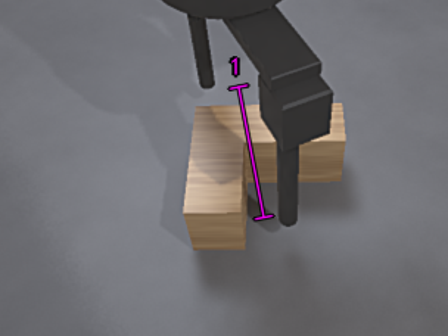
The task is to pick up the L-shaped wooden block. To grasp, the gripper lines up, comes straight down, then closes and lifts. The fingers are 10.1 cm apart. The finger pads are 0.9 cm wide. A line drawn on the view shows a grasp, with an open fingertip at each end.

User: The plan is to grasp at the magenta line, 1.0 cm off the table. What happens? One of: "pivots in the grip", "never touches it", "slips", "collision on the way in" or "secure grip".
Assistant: secure grip
